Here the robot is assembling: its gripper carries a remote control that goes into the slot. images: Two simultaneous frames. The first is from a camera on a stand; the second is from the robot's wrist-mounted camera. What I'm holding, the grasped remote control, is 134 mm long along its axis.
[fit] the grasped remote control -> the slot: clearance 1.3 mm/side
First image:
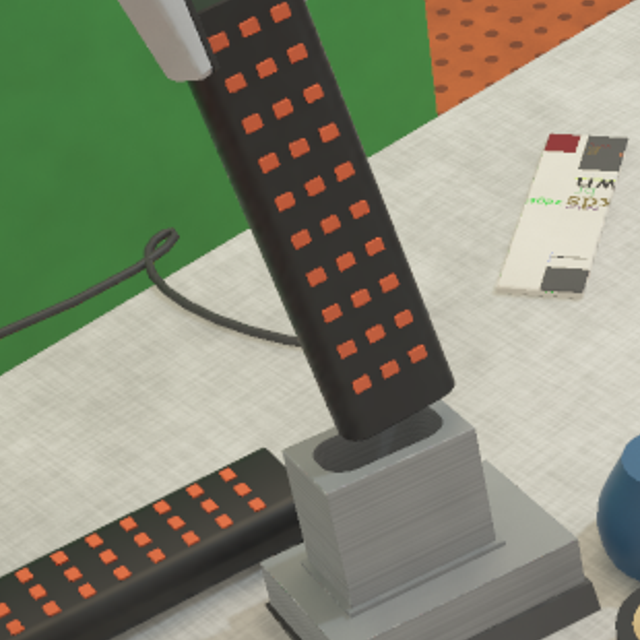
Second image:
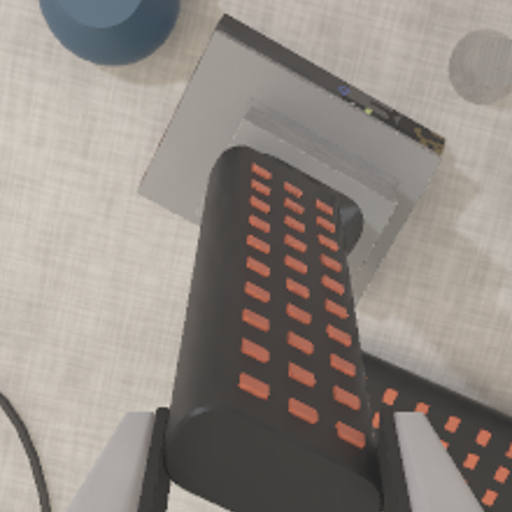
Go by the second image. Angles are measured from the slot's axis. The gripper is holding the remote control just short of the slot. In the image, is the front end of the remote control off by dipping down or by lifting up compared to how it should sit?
up
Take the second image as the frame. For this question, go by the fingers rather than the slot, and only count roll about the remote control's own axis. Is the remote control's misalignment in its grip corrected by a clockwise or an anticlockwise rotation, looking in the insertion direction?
Anticlockwise
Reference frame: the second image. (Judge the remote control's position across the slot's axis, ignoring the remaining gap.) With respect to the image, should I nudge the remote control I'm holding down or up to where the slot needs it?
down
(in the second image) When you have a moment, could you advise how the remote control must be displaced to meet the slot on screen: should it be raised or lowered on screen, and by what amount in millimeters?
Lowered, 4.8 mm
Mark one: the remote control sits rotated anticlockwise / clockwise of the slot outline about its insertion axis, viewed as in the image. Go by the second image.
clockwise
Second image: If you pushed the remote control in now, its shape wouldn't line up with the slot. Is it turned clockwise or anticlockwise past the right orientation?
It's turned clockwise past it.
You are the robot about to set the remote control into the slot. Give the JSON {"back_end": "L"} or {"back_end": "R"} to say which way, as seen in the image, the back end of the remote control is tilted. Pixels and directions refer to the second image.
{"back_end": "R"}
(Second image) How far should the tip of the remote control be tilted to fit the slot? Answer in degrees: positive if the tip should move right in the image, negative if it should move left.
+2°
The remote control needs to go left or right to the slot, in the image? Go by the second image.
Right
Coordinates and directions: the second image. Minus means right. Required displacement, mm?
-5.6 mm
